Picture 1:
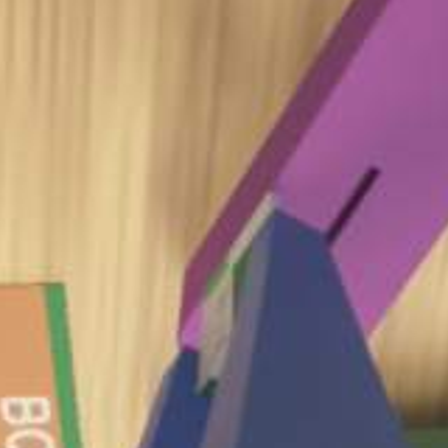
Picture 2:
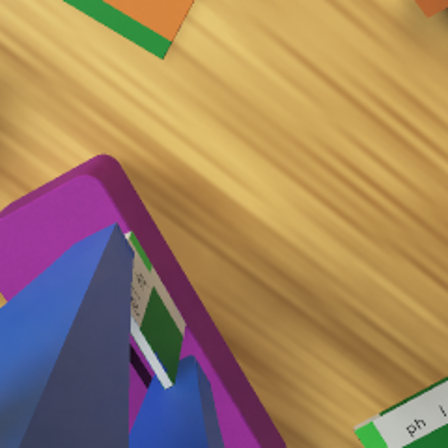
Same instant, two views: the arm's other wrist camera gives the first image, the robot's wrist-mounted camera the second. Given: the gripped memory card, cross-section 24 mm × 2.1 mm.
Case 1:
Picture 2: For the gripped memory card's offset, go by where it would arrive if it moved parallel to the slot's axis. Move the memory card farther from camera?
Yes
